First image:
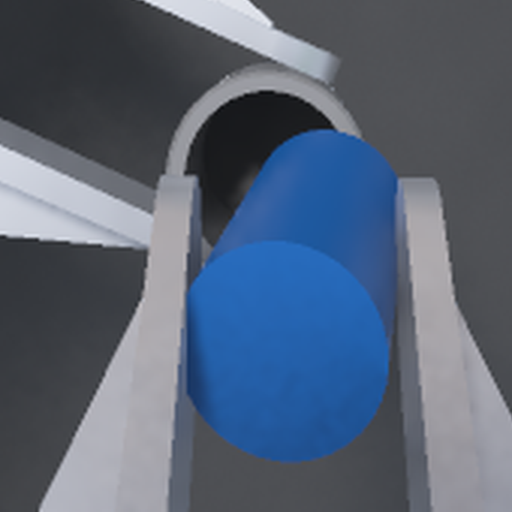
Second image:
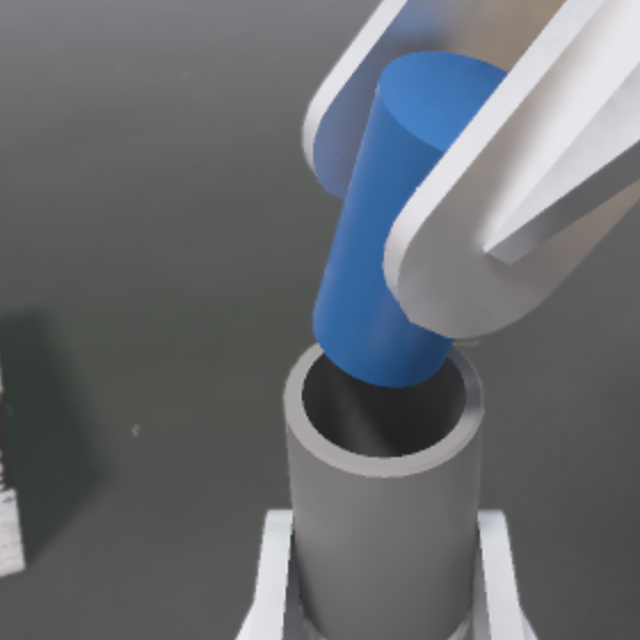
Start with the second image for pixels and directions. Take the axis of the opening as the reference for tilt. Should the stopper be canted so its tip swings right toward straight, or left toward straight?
Right
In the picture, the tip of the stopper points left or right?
left
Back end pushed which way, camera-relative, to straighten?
Away from the camera.
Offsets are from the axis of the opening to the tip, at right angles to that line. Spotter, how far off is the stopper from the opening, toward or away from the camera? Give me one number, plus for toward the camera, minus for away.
-5.7 mm
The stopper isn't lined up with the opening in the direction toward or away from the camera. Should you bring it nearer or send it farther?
Nearer
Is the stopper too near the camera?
No
